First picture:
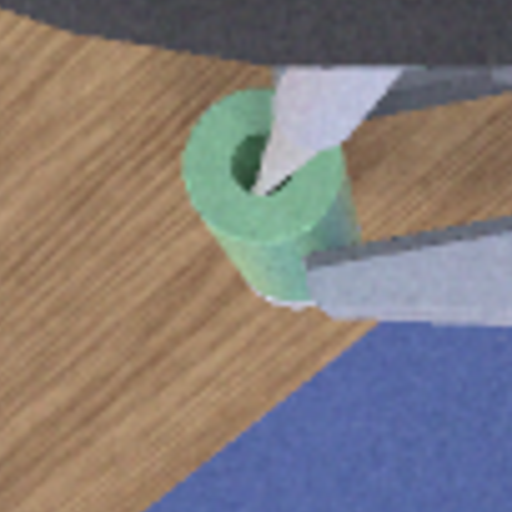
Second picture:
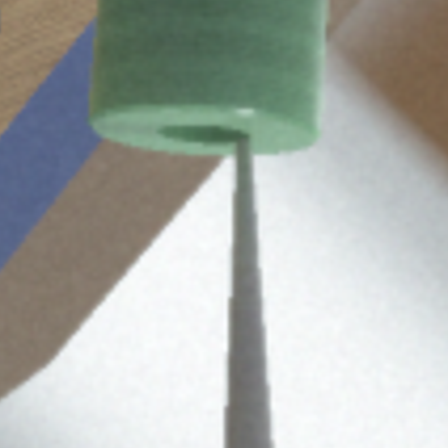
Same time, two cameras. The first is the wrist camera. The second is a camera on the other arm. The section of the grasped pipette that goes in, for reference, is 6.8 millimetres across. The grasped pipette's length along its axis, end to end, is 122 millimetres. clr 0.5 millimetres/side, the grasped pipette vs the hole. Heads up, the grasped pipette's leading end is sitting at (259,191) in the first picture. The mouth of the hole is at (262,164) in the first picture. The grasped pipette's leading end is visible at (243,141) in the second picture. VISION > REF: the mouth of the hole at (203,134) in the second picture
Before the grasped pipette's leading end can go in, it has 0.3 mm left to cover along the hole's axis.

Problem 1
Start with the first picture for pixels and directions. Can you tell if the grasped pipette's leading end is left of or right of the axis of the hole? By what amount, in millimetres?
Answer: 0.2 mm left

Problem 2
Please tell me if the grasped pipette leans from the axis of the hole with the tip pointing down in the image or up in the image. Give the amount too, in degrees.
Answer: 2 degrees up

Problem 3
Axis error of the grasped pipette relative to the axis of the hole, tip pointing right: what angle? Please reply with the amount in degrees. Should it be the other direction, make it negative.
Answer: -11

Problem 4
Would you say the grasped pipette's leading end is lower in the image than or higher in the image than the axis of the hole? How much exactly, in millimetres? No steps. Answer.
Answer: 3.4 mm lower

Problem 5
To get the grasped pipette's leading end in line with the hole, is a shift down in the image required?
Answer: No
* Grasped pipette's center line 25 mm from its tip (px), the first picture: (282,158)
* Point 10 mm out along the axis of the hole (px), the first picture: (254,147)
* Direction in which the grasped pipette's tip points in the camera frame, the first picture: [-0.16, 0.17, 0.97]
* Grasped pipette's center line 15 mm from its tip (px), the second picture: (246,314)
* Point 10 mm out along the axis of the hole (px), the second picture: (196,252)
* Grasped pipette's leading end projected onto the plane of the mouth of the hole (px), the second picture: (243,138)
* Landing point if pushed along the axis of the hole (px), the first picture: (260,191)
